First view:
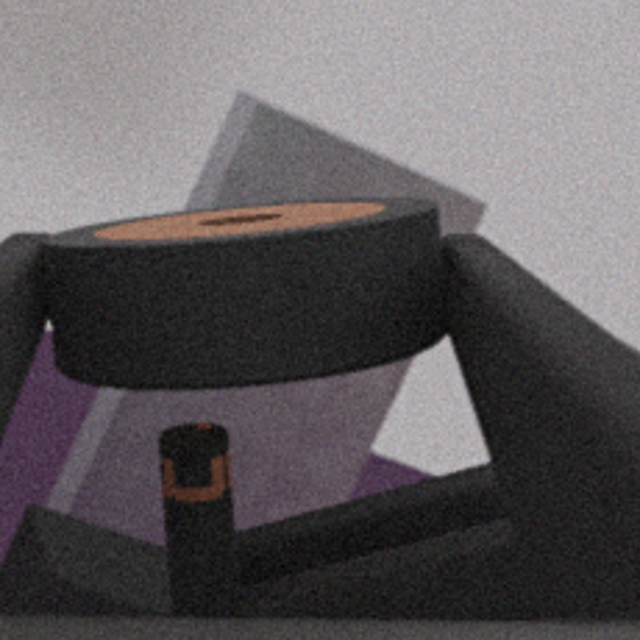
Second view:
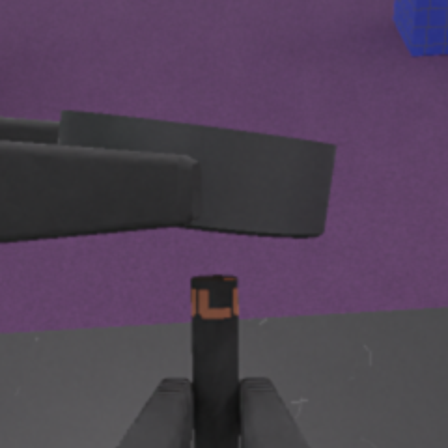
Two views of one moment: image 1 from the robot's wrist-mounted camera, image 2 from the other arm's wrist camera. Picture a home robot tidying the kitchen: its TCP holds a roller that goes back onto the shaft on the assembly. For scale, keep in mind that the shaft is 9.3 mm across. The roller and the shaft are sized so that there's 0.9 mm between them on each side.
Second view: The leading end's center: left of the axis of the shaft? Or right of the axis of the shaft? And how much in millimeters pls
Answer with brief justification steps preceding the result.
Leading end at [188, 218], shaft at [214, 277]
Gap along the axis ≈ 12.2 mm
Pushed straight on, it lands at [189, 283]
Its miss has a component of 24.6 px left
Scale that way ≈ 5.25 px/mm
Offset = 24.6 / 5.25 = 4.7 mm
=> Left, 4.7 mm
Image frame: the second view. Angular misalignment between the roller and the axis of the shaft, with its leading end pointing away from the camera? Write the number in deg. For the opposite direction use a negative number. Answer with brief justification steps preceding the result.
If it were straight, the roller would be seen about 86° from end-on
It's seen about 86° from end-on
Its back end leans 86 - 86 = 0°
=> 0
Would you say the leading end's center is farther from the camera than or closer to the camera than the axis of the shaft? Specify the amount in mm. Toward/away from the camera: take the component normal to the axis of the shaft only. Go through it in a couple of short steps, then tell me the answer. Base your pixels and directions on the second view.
The second view: leading end at [188, 218], shaft at [214, 277]
The first view: leading end at [251, 348], shaft at [193, 435]
Let g be the gap along the axis, d the offset away from the second view's camera, and s the offset to the right in the second view
s ≈ -4.7 mm
In the second view it looks 11.1 mm out along the axis: 0.99 g + 0.13 d = 11.1
In the first view it looks 8.2 mm across the axis (right is positive): -0.98 d - 0.22 s = 8.2
Solving: g = 12.2 mm, d = -7.3 mm
=> Closer, 7.3 mm
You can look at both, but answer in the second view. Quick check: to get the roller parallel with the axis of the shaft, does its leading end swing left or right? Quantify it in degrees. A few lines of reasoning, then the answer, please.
Leading end at [188, 218]
10 mm back along its center line: [195, 164]
If it were straight, that would be at [187, 163]
The difference has a component of 7.7 px right
At about 5.45 px/mm, that's 7.7 / 5.45 = 1.4 mm
Its back end leans asin(1.4 / 10) = 8° that way, so its leading end points left
=> Right, 8°
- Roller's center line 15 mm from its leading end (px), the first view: [240, 231]
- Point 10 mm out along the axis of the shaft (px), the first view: [188, 362]
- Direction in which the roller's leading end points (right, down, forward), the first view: [0.09, 1.00, 0.03]
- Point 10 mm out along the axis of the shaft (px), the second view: [213, 226]
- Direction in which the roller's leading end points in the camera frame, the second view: [-0.13, 0.98, 0.14]
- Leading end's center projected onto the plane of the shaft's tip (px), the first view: [257, 439]
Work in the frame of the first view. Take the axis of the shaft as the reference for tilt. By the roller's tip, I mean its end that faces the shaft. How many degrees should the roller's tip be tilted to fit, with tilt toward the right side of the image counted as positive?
-2°
